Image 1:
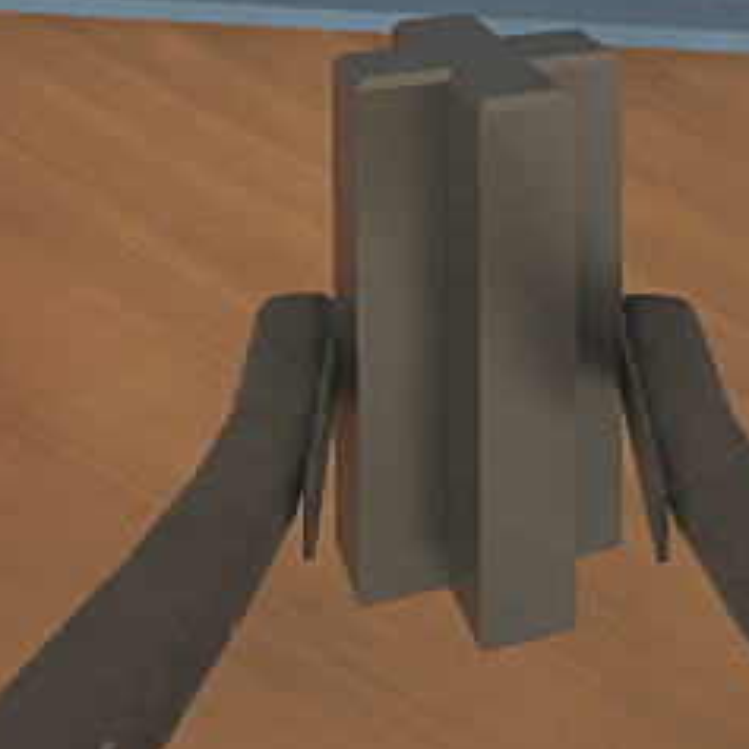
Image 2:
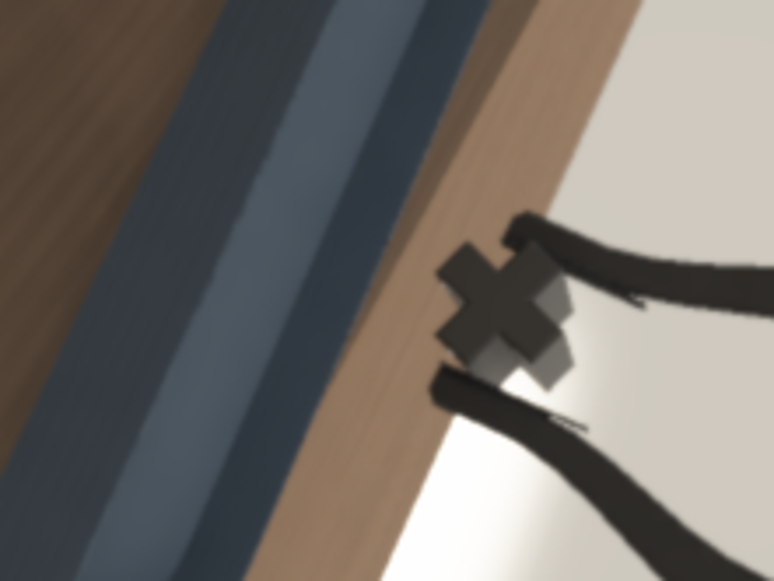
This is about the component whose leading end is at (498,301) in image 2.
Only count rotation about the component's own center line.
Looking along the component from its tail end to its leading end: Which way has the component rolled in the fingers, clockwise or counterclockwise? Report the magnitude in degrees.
counterclockwise, 19°
